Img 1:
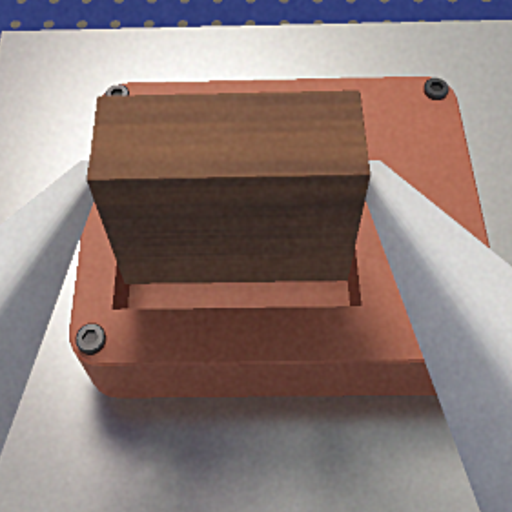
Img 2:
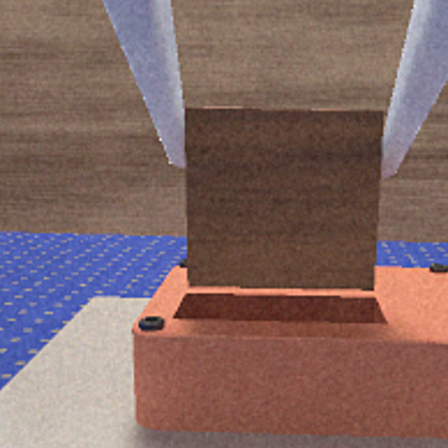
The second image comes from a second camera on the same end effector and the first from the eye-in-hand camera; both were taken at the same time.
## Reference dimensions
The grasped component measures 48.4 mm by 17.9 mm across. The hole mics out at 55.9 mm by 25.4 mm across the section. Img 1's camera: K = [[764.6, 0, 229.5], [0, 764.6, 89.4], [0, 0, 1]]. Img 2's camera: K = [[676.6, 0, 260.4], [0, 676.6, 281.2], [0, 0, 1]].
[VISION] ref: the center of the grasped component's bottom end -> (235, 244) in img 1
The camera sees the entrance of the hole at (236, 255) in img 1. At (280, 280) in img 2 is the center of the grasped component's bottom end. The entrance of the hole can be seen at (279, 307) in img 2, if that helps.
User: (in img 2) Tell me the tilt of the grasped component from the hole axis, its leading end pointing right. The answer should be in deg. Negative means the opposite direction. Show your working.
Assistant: Leading end at (280, 280)
30 mm back along its center line: (282, 169)
If it were straight, that would be at (283, 169)
The difference has a component of 0.3 px left
At about 3.83 px/mm, that's 0.3 / 3.83 = 0.1 mm
Its tail end leans asin(0.1 / 30) = 0° that way
=> 0

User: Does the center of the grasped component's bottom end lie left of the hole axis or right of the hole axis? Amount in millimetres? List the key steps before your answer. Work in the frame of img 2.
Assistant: Leading end at (280, 280), hole at (279, 307)
Gap along the axis ≈ 8.0 mm
Pushed straight in, it lands at (280, 308)
Its miss has a component of 0.5 px right
Scale that way ≈ 3.62 px/mm
Offset = 0.5 / 3.62 = 0.1 mm
=> Right, 0.1 mm
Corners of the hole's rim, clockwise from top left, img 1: (121, 208), (350, 204), (361, 306), (112, 309)
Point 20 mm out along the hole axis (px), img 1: (233, 215)
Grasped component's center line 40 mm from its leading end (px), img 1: (228, 149)
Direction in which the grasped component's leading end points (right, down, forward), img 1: [0.04, 0.60, 0.80]
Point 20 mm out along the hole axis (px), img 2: (281, 236)
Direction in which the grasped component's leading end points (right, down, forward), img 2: [-0.01, 0.97, 0.25]
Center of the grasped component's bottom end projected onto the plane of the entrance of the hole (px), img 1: (236, 259)
